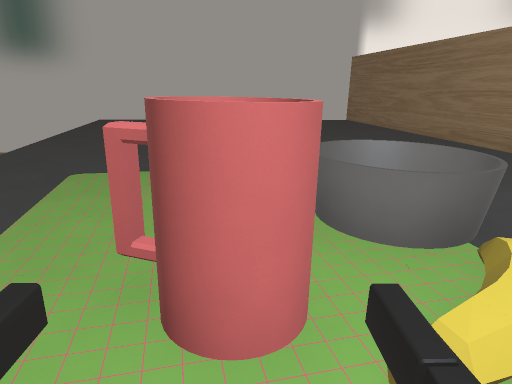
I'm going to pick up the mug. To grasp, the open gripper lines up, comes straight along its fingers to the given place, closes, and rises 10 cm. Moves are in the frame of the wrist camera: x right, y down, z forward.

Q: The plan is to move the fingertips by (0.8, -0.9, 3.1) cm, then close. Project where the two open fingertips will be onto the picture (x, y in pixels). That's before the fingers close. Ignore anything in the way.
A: (119, 252) and (361, 253)

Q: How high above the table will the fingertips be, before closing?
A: 4.3 cm

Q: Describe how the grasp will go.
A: A finger catches its edge, and pushes it aside.
